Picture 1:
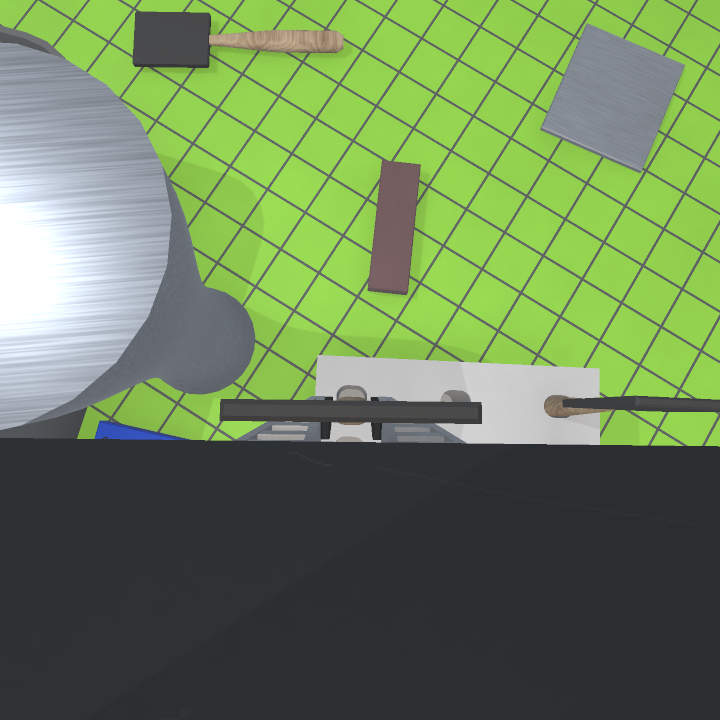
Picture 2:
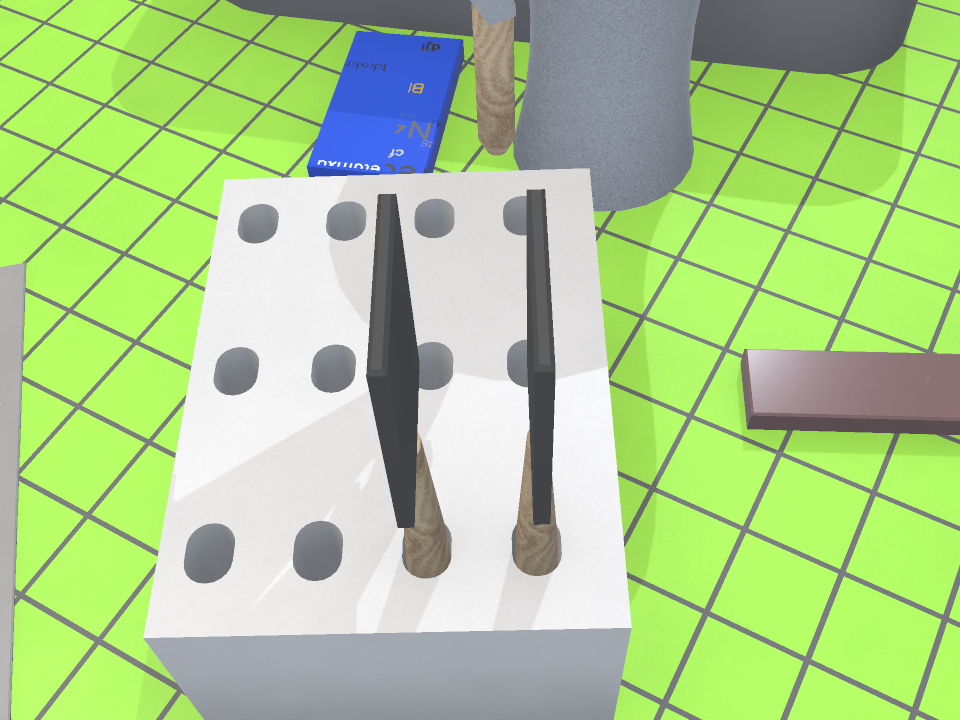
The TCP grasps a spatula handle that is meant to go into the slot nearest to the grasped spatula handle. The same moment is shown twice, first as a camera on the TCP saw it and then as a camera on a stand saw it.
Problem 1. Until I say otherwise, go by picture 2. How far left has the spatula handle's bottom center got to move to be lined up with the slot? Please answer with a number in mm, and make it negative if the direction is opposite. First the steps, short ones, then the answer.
Bottom at (496, 144), slot at (523, 215)
Gap along the axis ≈ 21.7 mm
Pushed straight in, it lands at (499, 216)
Its miss has a component of 24.2 px left
Scale that way ≈ 4.44 px/mm
Offset = 24.2 / 4.44 = 5.5 mm
Answer: -5.5
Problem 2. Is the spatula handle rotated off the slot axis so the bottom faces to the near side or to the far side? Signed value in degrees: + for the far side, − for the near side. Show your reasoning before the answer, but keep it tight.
If it were straight, the spatula handle would be seen about 47° from end-on
It's seen about 47° from end-on
Its upper end leans 47 - 47 = 0°
Answer: 0
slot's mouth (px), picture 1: (351, 396)
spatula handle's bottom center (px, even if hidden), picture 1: (351, 410)
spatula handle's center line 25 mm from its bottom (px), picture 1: (351, 410)
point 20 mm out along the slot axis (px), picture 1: (351, 395)
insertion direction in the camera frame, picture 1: [-0.02, 0.11, 0.99]
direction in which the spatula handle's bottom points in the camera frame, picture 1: [-0.02, 0.11, 0.99]
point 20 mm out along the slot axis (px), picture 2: (522, 149)
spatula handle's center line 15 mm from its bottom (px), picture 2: (494, 88)
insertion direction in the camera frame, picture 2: [0.04, 0.58, 0.81]
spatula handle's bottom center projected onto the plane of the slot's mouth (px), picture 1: (351, 410)
